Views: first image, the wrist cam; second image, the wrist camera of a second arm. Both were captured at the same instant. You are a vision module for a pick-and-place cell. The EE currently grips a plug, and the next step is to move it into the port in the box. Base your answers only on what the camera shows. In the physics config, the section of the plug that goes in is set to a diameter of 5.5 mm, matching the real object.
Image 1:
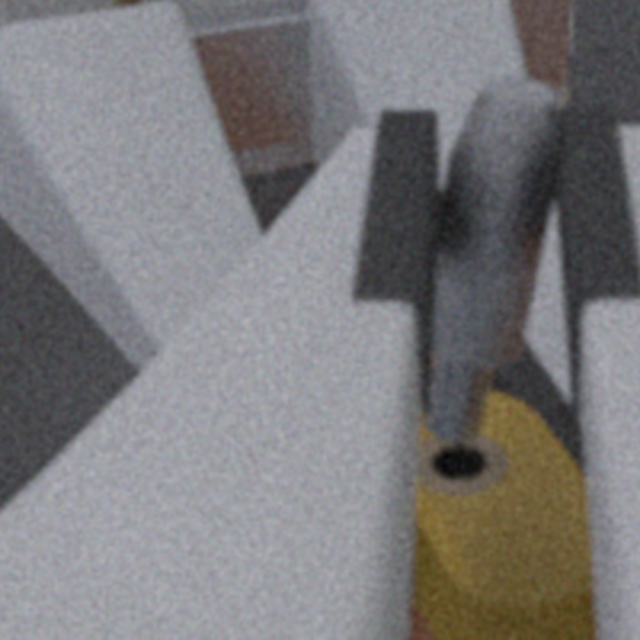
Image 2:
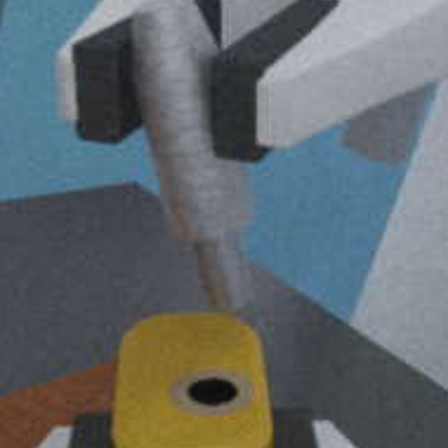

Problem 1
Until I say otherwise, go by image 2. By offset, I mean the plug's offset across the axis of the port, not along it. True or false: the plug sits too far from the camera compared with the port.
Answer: True
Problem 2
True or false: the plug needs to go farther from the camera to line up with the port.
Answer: False
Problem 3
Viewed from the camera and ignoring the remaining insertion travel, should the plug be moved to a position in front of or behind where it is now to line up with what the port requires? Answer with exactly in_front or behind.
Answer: in_front
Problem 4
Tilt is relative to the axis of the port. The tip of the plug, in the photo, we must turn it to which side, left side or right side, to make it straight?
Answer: left
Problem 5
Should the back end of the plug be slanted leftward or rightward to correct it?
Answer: It should be slanted rightward.
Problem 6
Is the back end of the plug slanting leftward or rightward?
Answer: It slants leftward.
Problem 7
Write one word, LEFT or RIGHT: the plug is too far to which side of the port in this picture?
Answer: RIGHT
